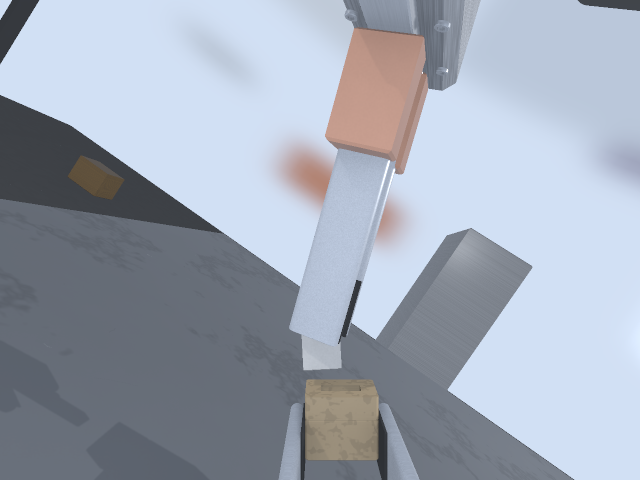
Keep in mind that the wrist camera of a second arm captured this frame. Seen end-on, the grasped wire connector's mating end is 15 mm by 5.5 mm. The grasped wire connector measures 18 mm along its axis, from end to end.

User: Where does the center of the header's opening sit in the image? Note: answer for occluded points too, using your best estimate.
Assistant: [340, 387]

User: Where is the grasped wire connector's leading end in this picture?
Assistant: [322, 367]

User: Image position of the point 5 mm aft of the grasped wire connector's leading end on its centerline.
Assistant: [321, 355]

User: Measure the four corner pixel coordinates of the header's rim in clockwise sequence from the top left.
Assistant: [320, 384], [359, 384], [361, 390], [320, 390]

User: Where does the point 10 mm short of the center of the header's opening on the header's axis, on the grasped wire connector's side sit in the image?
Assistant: [340, 362]

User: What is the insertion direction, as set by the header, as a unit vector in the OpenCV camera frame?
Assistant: [0.00, 1.00, 0.01]

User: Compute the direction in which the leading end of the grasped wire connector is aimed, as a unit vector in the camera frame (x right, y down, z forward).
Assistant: [0.05, 1.00, -0.03]

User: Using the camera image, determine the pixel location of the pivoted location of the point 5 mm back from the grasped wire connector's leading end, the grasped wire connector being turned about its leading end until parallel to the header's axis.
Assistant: [322, 355]

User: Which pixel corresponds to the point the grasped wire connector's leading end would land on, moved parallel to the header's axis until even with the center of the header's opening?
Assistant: [322, 386]

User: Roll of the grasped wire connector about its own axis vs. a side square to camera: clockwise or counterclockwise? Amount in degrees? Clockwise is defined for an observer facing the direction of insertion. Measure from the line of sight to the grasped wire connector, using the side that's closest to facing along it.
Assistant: 0 deg

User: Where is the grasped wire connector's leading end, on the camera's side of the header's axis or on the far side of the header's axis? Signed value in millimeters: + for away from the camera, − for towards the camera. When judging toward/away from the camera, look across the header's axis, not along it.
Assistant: 1

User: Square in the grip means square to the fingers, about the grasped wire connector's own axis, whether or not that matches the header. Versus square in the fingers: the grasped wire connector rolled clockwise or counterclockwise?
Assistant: counterclockwise

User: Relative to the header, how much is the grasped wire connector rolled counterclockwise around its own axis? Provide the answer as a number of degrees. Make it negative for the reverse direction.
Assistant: 0

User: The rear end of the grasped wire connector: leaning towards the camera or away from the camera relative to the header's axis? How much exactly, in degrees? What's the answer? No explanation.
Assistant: away, 2 deg
